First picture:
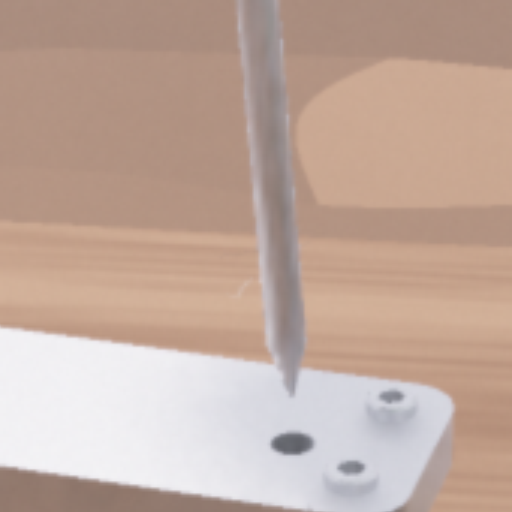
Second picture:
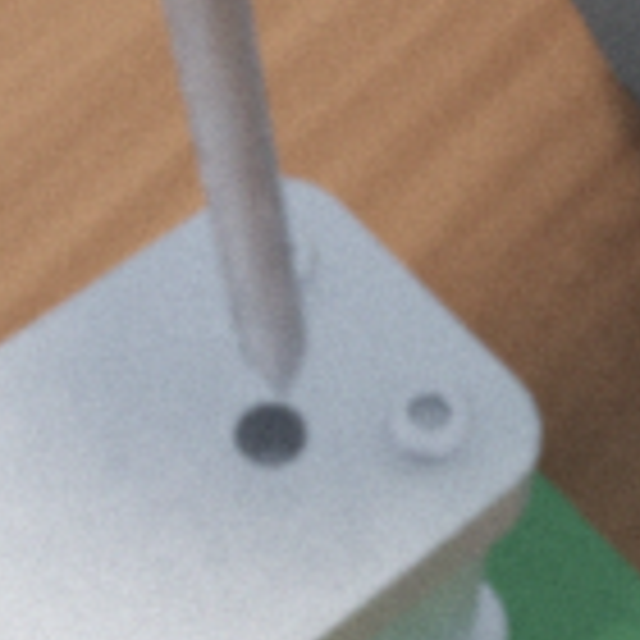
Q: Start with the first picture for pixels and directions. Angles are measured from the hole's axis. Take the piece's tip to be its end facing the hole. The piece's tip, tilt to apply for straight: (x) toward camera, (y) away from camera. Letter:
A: y
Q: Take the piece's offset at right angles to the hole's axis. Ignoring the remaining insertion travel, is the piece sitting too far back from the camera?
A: No.
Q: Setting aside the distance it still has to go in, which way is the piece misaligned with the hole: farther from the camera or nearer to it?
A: Nearer
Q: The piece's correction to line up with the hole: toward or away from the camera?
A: Away
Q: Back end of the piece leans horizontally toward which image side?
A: Left
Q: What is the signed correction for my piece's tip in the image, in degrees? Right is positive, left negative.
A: -3°
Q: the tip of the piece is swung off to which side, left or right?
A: right
